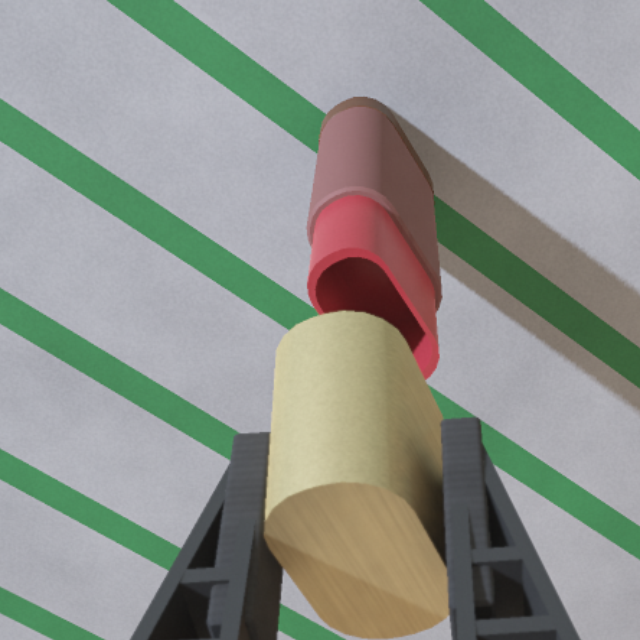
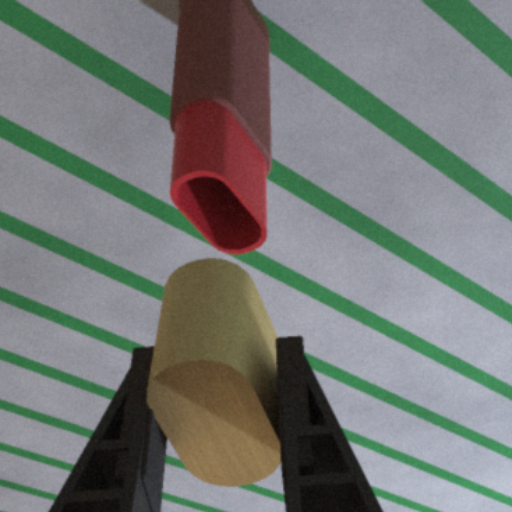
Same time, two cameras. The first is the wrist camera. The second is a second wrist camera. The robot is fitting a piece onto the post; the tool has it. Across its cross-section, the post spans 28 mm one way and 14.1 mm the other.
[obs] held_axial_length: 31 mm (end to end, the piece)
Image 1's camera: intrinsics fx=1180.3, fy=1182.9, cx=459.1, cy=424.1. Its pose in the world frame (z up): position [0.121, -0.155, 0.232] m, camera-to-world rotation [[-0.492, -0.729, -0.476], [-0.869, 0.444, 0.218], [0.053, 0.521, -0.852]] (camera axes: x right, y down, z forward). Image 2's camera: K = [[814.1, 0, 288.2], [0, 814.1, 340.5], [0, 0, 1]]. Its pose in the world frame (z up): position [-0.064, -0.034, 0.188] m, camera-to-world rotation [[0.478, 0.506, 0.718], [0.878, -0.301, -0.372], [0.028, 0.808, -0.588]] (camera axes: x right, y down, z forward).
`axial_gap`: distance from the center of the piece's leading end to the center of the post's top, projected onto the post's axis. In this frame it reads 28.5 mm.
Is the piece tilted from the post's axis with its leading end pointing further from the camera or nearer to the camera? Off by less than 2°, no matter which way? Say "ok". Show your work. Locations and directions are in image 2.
If it were straight, the piece would be seen about 53° from end-on
It's seen about 38° from end-on
Its tail end leans 53 - 38 = 15° nearer to the camera, so its leading end points further from the camera
Answer: further

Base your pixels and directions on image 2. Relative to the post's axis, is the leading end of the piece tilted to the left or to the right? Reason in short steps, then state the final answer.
Leading end at (224, 321)
30 mm back along its center line: (217, 424)
If it were straight, that would be at (221, 449)
The difference has a component of 4.7 px to the left
At about 5.46 px/mm, that's 4.7 / 5.46 = 0.9 mm
Its tail end leans asin(0.9 / 30) = 2° that way, so its leading end points to the right
Answer: right

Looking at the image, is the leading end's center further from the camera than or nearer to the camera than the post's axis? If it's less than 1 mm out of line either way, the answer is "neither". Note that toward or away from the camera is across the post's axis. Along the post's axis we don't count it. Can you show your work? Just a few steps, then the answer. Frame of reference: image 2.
Image 2: leading end at (224, 321), post at (220, 215)
Image 1: leading end at (363, 395), post at (374, 322)
Let g be the gap along the axis, d the offset away from image 2's camera, and s the offset to the right in image 2
s ≈ 1.5 mm
In image 2 it looks 22.0 mm out along the axis: 0.71 g + 0.7 d = 22.0
In image 1 it looks 10.5 mm out along the axis: 0.45 g - 0.9 d - 0.01 s = 10.5
Solving: g = 28.5 mm, d = 2.6 mm
Answer: further

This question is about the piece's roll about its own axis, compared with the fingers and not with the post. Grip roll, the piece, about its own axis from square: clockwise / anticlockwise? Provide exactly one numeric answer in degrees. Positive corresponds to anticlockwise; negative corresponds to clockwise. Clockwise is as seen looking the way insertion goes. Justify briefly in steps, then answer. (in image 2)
Across its leading end, its midline runs from (182, 333) to (266, 310)
Square in the fingers, that would run from (179, 324) to (269, 319)
So it's rolled about 15° anticlockwise
Answer: 15

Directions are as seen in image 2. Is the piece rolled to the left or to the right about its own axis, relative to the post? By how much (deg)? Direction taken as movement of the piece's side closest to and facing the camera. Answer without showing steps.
right, 11°

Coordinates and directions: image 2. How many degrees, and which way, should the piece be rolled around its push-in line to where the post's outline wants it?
11° counterclockwise.

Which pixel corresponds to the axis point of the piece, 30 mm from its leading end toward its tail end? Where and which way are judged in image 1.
(364, 562)

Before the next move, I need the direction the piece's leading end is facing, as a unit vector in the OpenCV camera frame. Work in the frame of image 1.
[-0.06, -0.72, 0.70]

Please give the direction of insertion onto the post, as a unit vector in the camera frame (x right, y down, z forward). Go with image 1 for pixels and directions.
[-0.05, -0.52, 0.85]

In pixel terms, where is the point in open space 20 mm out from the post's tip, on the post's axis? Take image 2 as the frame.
(218, 282)

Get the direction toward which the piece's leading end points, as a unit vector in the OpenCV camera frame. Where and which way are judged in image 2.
[-0.02, -0.64, 0.77]

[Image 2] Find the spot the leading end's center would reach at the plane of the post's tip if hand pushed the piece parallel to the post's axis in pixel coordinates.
(226, 222)

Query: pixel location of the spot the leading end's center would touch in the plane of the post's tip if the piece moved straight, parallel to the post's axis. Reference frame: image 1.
(366, 308)
